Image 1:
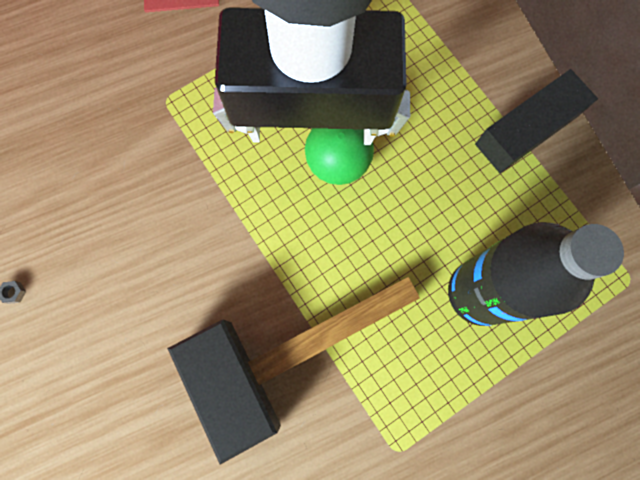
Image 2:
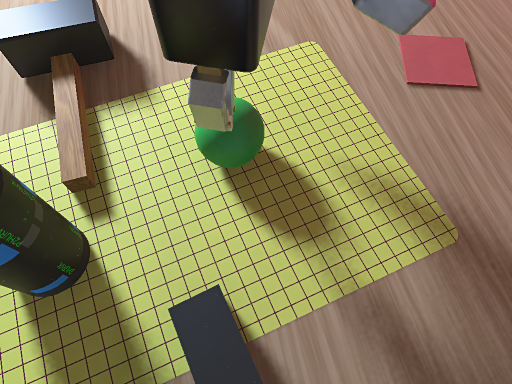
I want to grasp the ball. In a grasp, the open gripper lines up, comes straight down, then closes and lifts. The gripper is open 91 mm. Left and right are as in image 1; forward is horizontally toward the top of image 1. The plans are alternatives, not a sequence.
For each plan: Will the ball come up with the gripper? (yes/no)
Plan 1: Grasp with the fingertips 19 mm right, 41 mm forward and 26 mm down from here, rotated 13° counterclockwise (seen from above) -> no
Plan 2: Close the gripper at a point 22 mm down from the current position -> no
